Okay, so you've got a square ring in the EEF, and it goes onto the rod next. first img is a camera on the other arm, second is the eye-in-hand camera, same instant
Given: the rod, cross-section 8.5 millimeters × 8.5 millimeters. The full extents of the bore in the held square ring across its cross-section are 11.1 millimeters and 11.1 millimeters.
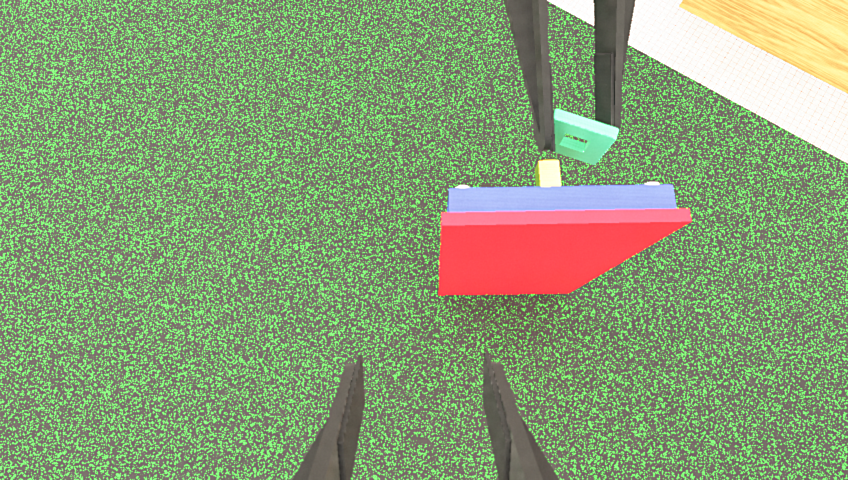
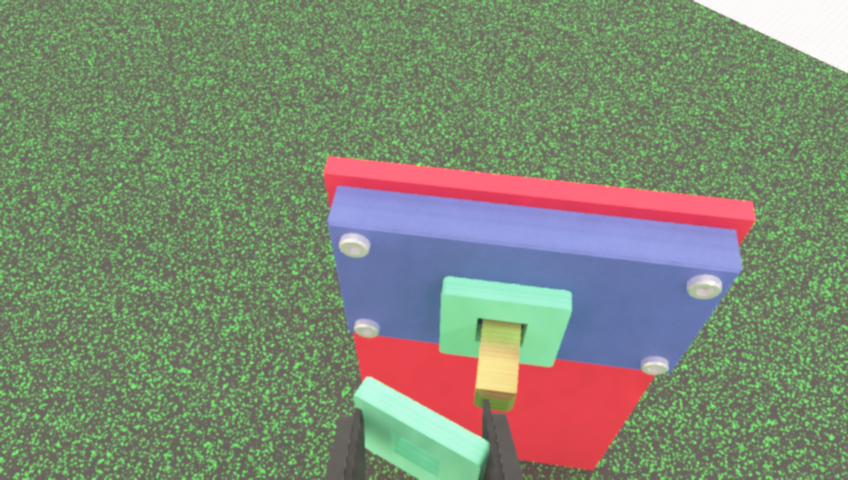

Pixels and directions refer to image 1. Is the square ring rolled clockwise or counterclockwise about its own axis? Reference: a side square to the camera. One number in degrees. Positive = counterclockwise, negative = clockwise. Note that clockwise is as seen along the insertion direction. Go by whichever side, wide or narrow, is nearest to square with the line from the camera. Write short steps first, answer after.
Across its leading end, its midline runs from [544, 133] to [605, 153]
Square to the camera, that would run from [543, 135] to [606, 151]
So it's rolled about 7° counterclockwise
So: 7
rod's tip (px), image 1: [546, 162]
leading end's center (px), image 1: [574, 143]
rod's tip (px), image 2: [494, 404]
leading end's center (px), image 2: [426, 435]
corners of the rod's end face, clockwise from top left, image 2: [481, 397], [509, 400], [506, 411], [479, 407]
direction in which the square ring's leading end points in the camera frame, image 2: [0.50, -0.68, 0.53]
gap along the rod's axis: 8.7 mm
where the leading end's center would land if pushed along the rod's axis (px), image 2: [432, 395]
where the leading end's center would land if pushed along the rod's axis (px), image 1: [576, 161]
